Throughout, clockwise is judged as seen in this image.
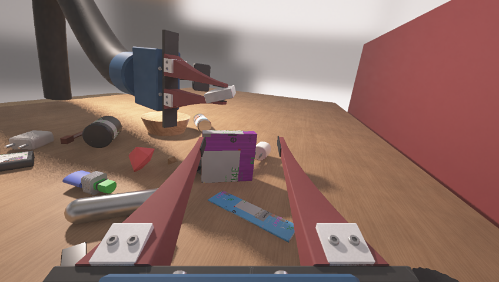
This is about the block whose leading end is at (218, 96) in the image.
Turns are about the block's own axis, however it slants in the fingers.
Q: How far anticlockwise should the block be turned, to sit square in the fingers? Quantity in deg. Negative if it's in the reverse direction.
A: -19.0

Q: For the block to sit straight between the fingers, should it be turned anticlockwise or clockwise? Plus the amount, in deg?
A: Clockwise, 19.0 degrees
